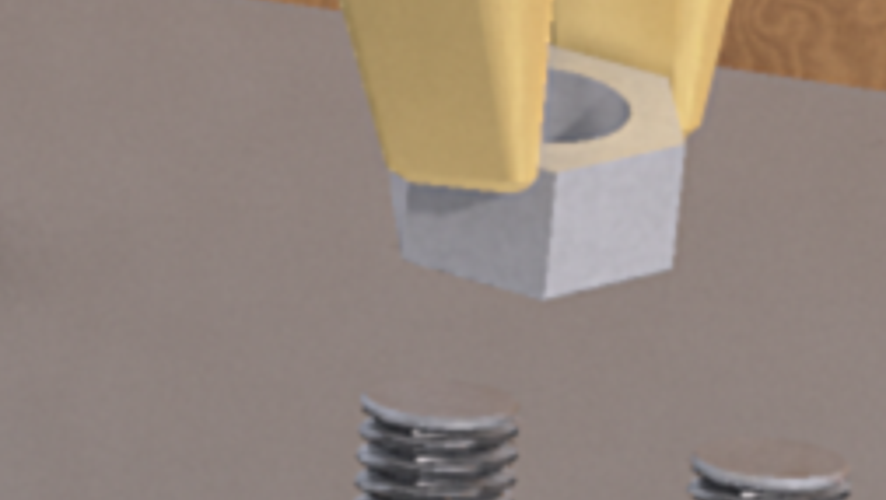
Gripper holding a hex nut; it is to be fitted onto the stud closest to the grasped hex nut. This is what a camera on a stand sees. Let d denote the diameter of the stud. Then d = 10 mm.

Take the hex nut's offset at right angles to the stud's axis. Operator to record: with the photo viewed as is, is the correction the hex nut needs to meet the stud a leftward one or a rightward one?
Leftward
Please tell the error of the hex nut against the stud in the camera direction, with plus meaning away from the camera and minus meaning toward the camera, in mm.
-2.7 mm
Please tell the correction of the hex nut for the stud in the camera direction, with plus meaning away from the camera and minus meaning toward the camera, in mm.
+2.7 mm
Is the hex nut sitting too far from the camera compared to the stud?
No
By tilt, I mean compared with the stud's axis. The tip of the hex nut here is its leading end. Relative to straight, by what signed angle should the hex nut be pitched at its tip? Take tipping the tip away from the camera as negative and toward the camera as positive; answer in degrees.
+13°
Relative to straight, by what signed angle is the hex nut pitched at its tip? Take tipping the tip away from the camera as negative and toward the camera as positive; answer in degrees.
-13°
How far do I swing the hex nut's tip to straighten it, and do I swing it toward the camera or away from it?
13°, toward the camera
